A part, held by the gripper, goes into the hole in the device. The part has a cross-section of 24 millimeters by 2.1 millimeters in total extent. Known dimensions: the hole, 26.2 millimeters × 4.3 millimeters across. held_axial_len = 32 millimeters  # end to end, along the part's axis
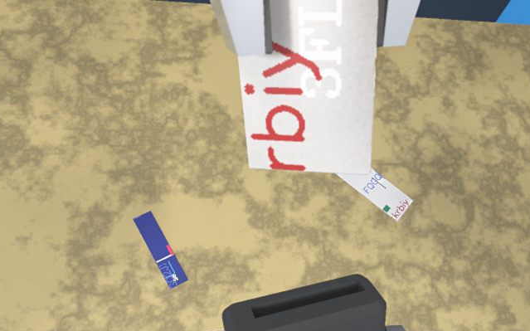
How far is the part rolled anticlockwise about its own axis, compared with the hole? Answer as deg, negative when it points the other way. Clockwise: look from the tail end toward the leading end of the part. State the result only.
-30
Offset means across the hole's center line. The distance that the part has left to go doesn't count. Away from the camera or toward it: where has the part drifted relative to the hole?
Away from it
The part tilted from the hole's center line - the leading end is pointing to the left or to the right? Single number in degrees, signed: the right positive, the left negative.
-1
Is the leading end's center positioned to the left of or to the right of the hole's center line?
right
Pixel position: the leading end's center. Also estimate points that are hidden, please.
[309, 170]
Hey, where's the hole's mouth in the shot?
[309, 298]
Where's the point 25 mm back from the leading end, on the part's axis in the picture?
[305, 29]
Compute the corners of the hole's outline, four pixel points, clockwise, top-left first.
[250, 306], [358, 279], [365, 290], [254, 318]
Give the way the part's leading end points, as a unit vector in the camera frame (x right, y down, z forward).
[0.01, 0.85, 0.52]
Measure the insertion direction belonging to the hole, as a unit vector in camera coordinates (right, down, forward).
[0.02, 0.84, 0.54]
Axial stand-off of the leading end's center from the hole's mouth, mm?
29.9 mm
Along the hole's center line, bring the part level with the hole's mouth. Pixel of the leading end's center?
[314, 290]
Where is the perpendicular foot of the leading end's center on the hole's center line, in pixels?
[303, 176]
